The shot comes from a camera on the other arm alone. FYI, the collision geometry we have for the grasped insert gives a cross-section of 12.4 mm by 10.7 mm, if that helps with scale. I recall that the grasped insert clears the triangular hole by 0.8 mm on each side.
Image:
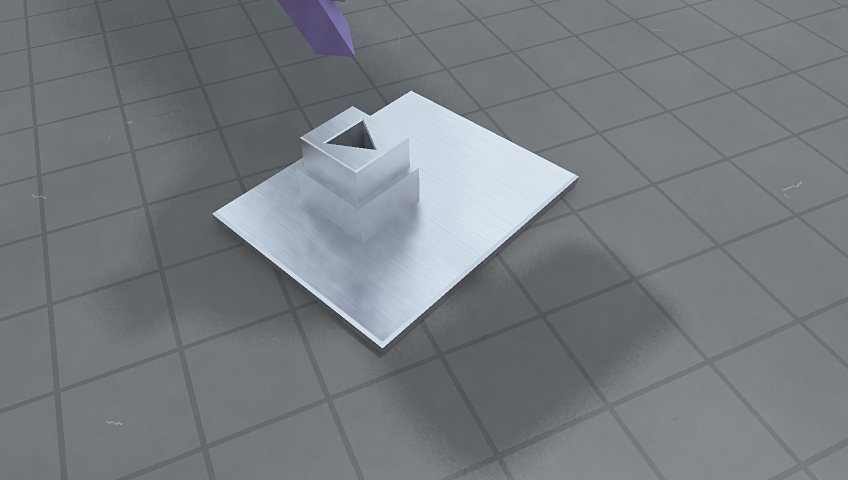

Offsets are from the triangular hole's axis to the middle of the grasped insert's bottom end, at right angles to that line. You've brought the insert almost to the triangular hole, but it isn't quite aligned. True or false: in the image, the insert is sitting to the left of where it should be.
True
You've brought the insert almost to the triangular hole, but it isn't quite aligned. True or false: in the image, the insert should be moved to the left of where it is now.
False
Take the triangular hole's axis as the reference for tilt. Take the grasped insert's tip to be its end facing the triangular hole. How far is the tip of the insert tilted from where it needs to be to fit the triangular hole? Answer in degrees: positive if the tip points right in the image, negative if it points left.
+19.4°
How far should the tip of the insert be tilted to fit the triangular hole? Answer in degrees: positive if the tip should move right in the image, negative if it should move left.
-19.4°
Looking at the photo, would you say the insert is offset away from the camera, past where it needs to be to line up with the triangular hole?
Yes
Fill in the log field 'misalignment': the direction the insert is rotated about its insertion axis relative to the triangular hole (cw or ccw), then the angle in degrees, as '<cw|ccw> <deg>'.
cw 8.4
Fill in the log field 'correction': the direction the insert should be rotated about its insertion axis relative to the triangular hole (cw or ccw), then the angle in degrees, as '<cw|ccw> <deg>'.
ccw 8.4
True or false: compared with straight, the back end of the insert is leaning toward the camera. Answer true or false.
true
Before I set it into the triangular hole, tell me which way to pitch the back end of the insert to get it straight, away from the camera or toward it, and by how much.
Away from the camera by 20.2°
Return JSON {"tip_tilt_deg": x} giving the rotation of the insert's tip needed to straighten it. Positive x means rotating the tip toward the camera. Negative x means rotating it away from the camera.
{"tip_tilt_deg": 20.2}
